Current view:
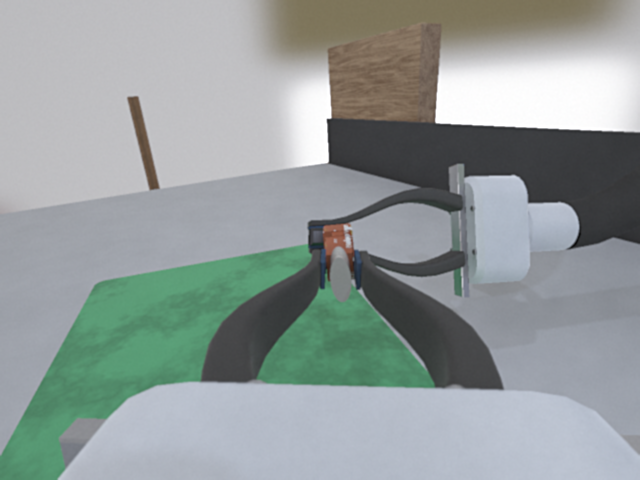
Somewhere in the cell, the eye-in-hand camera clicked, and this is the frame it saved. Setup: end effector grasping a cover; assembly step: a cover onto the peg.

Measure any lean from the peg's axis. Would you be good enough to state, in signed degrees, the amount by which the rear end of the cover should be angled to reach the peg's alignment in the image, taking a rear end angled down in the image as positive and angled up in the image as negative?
-15°
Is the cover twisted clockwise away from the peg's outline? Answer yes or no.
No
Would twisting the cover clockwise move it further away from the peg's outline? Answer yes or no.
No
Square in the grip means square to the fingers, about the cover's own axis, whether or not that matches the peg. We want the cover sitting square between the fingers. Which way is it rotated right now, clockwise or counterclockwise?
Right now it's rotated counterclockwise, by 6°.
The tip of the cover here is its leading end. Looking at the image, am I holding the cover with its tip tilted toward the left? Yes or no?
No
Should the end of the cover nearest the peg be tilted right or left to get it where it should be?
left
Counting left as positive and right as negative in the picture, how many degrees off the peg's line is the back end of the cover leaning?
4°
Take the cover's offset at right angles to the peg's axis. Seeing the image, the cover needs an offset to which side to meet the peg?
The left
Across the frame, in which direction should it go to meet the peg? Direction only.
left
